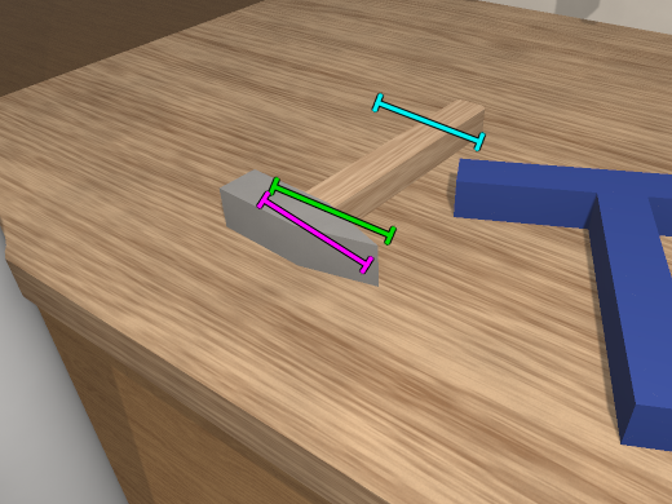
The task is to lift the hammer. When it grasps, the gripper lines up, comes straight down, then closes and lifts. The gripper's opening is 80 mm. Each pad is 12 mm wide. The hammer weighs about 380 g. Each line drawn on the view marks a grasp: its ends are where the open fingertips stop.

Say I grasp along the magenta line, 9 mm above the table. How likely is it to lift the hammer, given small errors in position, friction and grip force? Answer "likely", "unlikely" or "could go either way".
unlikely
